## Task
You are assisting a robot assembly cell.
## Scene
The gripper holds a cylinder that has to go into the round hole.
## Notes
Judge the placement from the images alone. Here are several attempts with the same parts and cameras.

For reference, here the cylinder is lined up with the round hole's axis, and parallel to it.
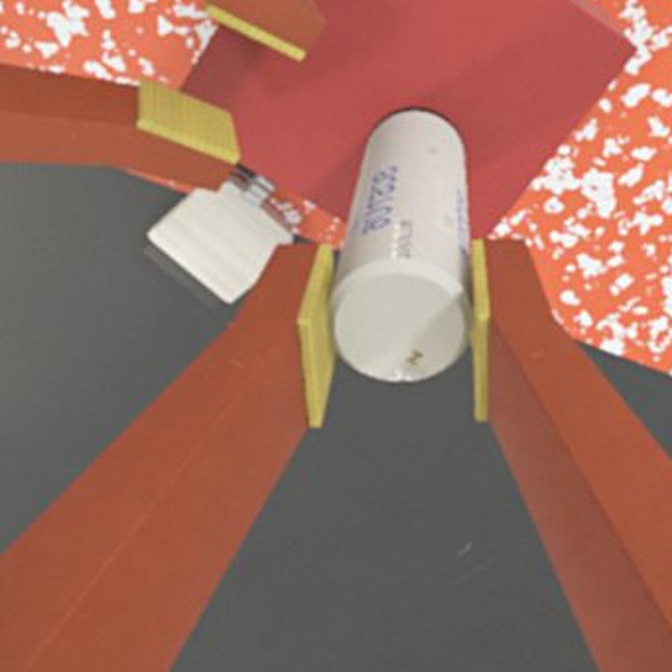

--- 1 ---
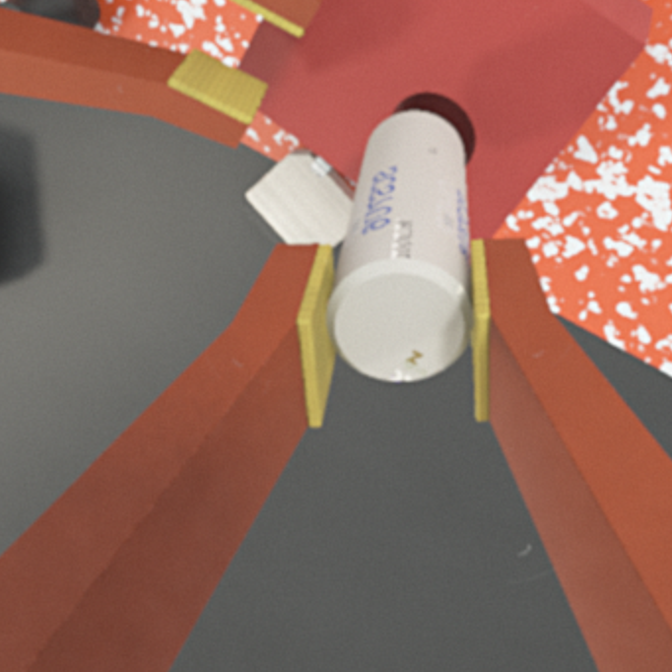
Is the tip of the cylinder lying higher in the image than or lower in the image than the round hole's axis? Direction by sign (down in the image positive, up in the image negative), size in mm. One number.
0.0

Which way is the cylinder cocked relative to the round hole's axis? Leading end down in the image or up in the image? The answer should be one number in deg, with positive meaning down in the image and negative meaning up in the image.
-1

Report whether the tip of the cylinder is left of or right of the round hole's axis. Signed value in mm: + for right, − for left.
-0.1
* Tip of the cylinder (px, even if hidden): (415, 153)
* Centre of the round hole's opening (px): (431, 135)

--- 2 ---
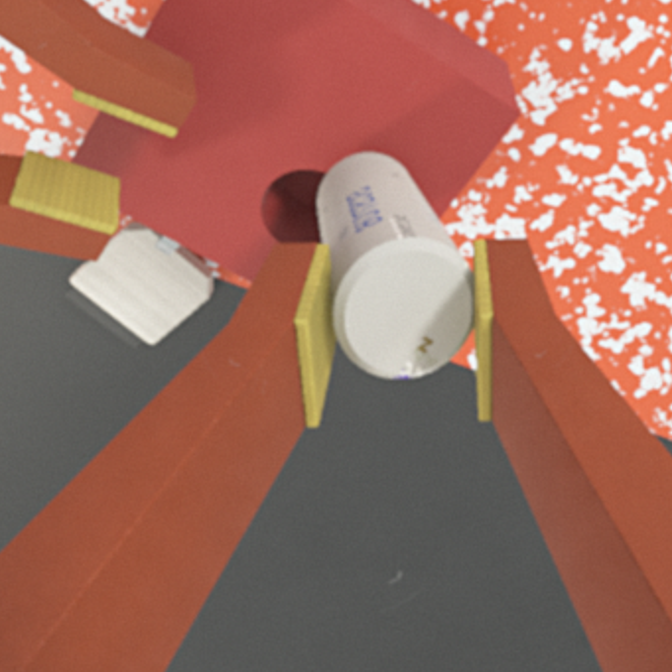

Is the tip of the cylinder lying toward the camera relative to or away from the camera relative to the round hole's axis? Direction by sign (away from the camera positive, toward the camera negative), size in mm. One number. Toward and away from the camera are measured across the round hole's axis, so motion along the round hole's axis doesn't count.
-10.9

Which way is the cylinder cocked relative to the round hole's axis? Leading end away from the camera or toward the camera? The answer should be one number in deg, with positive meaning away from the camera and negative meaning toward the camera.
15

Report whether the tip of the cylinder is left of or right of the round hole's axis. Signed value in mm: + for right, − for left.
13.9
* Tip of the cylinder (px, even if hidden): (366, 198)
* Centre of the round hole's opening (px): (308, 211)

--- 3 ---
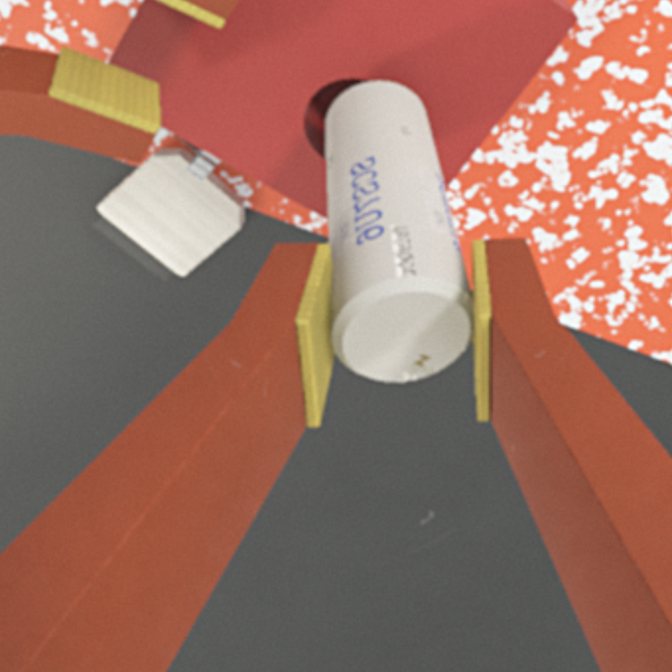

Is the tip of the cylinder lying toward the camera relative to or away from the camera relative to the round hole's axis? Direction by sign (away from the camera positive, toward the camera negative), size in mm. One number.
-3.7

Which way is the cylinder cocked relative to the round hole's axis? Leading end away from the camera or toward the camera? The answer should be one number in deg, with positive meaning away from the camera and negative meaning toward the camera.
-6

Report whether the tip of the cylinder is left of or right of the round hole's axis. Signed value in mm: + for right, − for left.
5.5
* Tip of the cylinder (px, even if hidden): (376, 121)
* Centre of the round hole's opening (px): (353, 124)

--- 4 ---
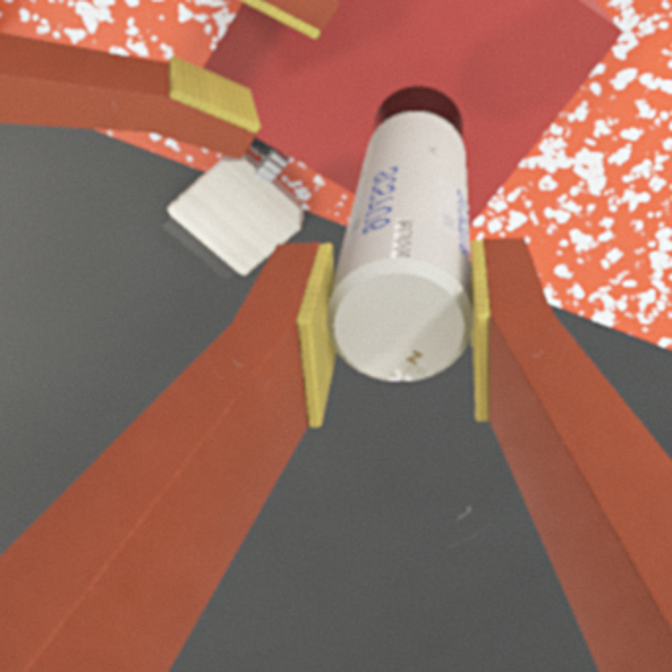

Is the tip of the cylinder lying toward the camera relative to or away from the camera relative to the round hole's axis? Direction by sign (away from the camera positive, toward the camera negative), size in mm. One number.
0.0

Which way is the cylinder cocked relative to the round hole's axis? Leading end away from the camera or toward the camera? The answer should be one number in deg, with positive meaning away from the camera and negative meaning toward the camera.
0

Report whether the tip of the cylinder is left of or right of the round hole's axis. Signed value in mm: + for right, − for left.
0.0
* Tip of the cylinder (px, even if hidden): (416, 154)
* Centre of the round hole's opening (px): (418, 128)

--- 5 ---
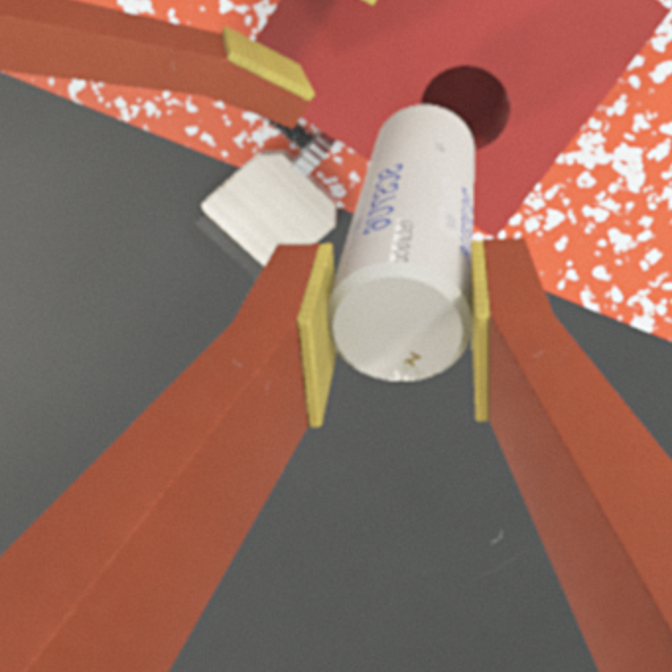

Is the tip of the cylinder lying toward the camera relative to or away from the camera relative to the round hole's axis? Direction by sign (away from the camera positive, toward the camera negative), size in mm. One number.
5.0

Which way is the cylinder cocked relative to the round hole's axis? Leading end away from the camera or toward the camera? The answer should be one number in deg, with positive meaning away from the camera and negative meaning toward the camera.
-6

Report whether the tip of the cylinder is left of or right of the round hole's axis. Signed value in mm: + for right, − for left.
-11.0
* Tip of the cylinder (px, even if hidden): (425, 147)
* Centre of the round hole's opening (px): (465, 109)

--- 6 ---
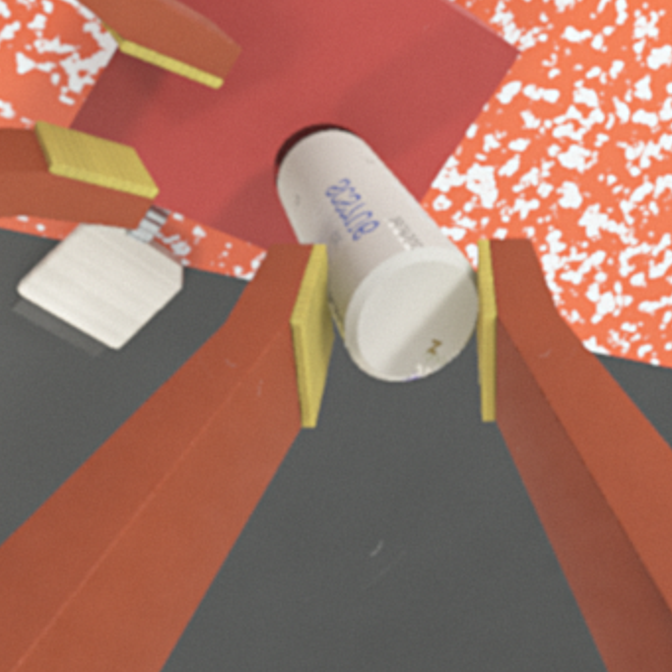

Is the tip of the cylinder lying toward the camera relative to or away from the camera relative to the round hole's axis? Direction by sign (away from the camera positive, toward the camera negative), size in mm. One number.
-2.1

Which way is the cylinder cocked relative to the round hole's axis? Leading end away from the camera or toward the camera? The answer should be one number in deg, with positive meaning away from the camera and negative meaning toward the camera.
3

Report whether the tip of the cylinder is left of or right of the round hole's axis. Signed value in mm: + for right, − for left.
0.8
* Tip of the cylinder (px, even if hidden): (327, 176)
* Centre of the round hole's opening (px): (322, 167)
